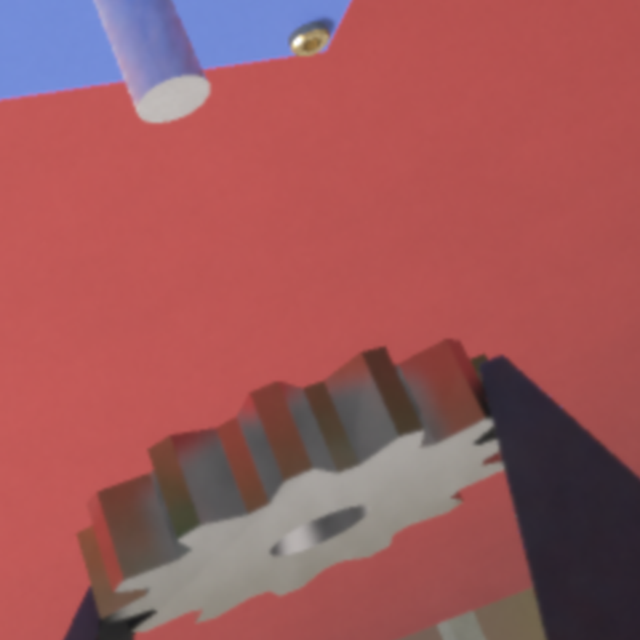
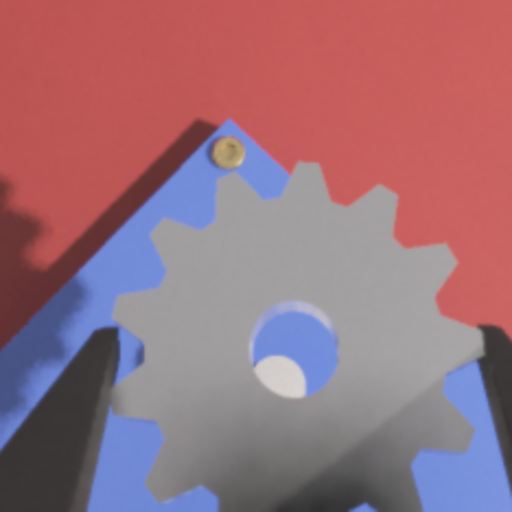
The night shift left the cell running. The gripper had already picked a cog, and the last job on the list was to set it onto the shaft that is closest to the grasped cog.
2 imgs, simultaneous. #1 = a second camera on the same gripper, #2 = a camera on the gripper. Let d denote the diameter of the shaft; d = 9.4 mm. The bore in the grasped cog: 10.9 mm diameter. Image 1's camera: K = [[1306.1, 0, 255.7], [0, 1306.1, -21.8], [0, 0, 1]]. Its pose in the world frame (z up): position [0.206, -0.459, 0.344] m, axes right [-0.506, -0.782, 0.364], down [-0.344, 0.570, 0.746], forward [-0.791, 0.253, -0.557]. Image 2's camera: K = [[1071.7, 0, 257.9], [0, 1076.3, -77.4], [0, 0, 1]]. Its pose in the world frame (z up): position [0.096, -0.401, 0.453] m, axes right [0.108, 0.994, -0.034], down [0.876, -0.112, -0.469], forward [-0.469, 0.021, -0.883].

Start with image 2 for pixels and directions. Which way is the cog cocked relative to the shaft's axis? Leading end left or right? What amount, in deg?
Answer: 0°
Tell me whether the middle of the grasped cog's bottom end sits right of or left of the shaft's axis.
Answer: right
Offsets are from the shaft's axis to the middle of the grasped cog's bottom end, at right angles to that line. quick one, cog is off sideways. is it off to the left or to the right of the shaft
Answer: to the right
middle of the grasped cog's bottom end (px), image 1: (288, 452)
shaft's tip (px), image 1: (173, 99)
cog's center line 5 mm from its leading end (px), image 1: (307, 498)
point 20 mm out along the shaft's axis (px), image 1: (231, 240)
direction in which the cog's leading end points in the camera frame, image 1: [-0.36, -0.75, 0.56]
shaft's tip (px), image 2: (277, 386)
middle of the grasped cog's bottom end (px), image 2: (294, 356)
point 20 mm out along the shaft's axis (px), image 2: (274, 374)
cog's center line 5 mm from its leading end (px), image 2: (294, 351)
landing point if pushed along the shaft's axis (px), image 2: (295, 386)
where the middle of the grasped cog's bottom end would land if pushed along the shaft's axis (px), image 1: (153, 112)
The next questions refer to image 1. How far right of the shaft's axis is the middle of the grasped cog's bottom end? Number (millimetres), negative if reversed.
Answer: -2.9
